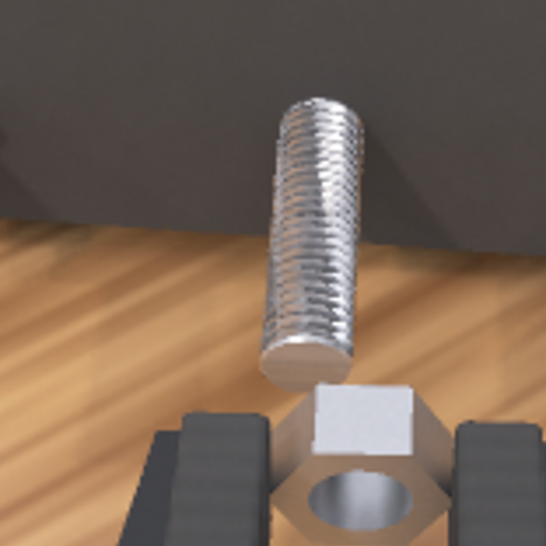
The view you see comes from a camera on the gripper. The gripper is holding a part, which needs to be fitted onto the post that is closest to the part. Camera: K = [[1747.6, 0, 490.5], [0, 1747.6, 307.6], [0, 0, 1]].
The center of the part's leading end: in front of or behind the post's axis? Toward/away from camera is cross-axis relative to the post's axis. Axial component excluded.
in front
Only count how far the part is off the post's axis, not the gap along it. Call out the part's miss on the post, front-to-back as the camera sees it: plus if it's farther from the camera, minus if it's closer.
-1.3 mm
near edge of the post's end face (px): (306, 339)
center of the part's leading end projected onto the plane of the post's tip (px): (366, 360)
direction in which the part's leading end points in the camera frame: [-0.02, -0.76, 0.65]
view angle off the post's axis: 52°
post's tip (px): (305, 367)
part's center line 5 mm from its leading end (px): (361, 482)
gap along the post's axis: 7.3 mm
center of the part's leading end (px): (363, 431)
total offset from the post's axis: 5.2 mm
